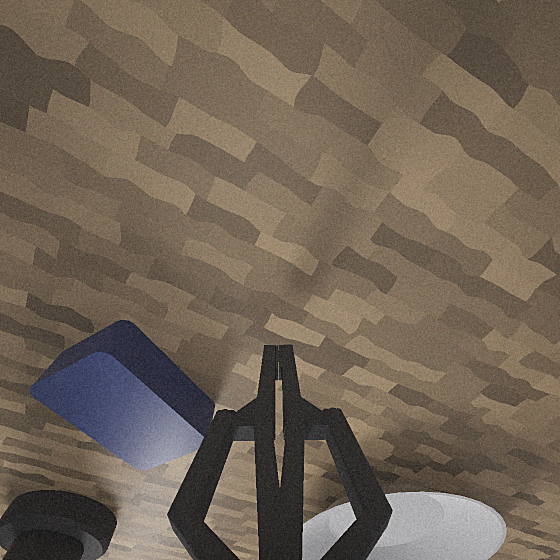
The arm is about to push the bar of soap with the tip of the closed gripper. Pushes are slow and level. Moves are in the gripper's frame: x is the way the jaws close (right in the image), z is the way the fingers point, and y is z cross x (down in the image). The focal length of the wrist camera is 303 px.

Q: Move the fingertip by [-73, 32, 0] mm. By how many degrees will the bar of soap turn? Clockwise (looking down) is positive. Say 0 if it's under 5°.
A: 0

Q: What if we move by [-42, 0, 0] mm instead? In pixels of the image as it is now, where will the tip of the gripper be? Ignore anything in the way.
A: [199, 352]

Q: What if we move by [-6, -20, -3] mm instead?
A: [266, 324]
